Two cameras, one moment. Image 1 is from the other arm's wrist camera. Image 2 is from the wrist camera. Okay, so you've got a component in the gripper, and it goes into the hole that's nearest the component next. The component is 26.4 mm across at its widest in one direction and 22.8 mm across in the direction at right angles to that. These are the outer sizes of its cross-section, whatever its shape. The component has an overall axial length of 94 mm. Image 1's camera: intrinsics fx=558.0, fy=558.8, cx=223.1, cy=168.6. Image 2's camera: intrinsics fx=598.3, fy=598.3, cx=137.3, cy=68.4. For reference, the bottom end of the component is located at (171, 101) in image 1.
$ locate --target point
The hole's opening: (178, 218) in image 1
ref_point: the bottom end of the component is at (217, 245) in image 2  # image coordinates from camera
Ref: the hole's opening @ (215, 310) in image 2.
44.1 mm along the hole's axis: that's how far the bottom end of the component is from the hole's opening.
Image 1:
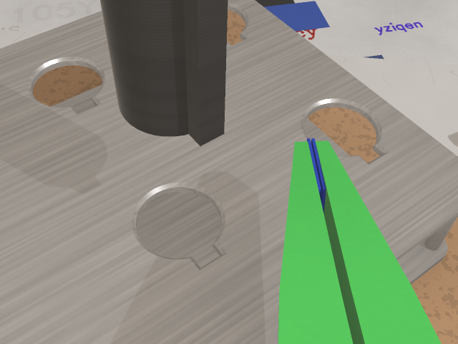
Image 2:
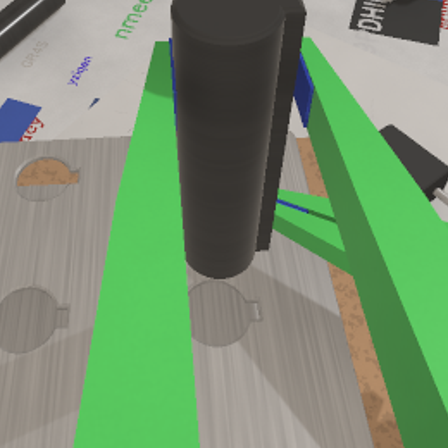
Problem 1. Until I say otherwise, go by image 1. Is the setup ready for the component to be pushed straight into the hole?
Yes. It's lined up and straight, so push it straight in.
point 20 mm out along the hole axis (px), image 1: (175, 173)
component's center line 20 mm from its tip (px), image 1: (166, 24)
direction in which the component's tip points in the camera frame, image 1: [-0.02, 0.64, 0.77]
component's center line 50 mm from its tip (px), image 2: (222, 143)
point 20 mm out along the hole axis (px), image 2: (216, 283)
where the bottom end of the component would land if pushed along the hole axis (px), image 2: (215, 309)
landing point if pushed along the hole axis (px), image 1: (179, 218)
